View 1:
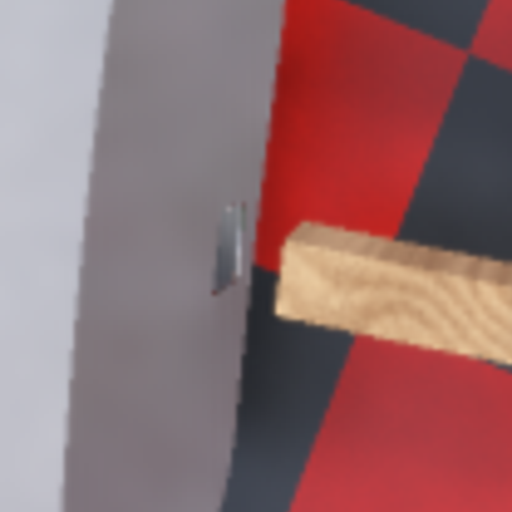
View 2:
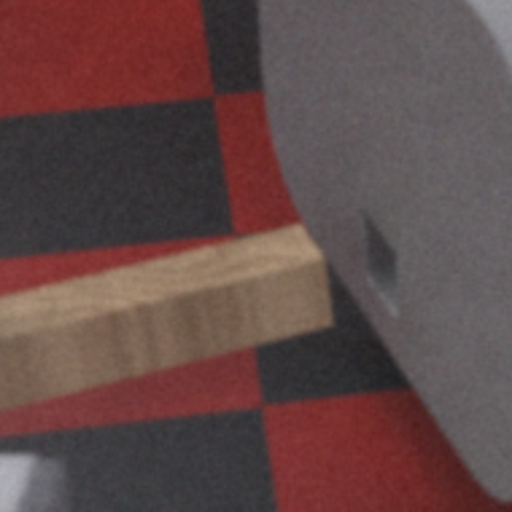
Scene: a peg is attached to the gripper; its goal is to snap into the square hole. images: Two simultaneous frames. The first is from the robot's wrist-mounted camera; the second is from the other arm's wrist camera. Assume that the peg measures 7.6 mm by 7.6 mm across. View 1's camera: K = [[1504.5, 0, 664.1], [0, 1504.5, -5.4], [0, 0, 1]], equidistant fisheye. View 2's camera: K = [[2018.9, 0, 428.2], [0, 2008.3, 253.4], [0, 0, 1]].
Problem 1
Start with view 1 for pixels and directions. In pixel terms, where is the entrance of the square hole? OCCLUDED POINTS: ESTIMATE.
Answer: (229, 247)
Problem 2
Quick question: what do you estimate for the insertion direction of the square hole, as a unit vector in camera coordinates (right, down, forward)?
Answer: [-0.99, -0.14, 0.00]
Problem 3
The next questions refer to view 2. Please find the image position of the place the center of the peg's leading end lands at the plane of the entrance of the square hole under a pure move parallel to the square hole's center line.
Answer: (376, 258)
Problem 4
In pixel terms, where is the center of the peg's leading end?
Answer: (316, 274)
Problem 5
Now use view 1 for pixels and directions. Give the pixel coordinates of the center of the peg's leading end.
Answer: (289, 267)
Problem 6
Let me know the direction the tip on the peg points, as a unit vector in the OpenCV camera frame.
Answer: [-0.98, -0.18, -0.01]
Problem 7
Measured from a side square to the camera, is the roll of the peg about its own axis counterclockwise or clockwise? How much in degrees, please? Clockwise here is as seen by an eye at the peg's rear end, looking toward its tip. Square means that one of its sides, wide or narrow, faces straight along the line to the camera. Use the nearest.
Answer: Hard to tell from this view: probably between 13.0° counterclockwise and 43.0° counterclockwise. I'd look again from closer, or from another side.
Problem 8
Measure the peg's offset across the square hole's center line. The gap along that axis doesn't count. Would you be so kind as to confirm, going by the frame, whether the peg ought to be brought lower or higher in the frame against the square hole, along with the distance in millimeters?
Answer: Higher, 0.9 mm
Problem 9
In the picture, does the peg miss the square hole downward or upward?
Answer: It misses downward in the picture.
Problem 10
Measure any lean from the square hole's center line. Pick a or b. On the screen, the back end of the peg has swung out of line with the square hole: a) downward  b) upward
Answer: a
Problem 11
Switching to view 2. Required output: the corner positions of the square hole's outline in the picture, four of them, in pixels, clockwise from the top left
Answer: (362, 209), (394, 253), (396, 318), (365, 273)
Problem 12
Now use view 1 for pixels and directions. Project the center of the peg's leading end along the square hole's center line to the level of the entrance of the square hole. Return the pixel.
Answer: (228, 256)
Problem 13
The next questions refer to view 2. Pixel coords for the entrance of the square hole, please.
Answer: (379, 263)
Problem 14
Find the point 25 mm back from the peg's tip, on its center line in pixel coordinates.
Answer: (67, 337)
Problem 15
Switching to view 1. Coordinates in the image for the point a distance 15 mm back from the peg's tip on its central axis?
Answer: (438, 298)
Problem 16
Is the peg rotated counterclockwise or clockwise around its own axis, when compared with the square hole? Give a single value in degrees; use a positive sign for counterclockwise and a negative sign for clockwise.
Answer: 7.8
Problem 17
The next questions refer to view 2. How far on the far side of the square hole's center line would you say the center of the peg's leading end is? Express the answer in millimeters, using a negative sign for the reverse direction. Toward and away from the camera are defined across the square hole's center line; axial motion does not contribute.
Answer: 0.7
